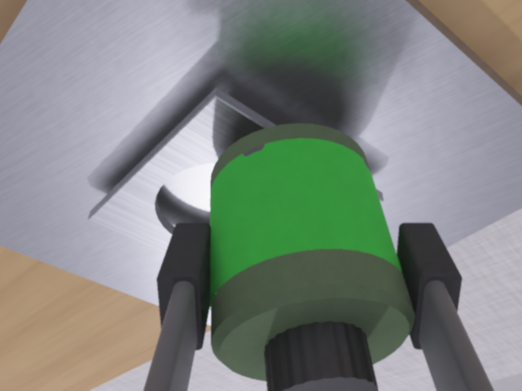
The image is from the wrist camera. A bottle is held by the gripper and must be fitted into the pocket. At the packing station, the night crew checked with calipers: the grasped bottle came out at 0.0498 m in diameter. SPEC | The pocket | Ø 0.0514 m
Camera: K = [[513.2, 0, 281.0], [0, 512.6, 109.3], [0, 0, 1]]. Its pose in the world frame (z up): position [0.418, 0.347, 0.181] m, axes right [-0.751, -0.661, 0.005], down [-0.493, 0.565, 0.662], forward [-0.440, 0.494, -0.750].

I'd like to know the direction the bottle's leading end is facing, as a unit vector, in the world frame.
[0.09, 0.05, -0.99]

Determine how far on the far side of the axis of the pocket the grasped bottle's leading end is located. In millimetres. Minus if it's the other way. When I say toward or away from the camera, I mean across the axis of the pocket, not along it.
-25.1

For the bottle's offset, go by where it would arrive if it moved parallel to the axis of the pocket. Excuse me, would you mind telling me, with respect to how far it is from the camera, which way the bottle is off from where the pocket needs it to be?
Too near the camera

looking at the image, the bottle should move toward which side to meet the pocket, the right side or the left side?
the left side

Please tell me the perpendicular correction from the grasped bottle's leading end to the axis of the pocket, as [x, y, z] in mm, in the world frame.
[0.1, 31.9, 0.0]

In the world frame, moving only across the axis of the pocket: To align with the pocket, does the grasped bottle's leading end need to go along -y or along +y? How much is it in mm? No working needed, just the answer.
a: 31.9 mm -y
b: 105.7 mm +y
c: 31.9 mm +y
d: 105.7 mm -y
c

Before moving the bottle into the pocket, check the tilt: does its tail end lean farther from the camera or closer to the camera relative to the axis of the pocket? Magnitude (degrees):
farther, 1°

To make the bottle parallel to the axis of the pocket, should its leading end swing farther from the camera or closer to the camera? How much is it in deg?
farther, 1°

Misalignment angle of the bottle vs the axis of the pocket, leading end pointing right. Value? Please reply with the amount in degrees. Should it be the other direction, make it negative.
-6

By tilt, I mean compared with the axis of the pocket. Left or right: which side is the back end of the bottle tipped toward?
Right
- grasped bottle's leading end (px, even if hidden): (289, 175)
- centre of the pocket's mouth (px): (228, 212)
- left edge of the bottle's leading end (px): (216, 178)
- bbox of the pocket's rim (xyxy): [155, 162, 300, 252]
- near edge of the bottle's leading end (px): (294, 123)
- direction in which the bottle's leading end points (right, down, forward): [-0.11, -0.67, 0.73]
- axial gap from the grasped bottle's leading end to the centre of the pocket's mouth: 4.0 mm
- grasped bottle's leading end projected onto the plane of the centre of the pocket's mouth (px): (288, 166)
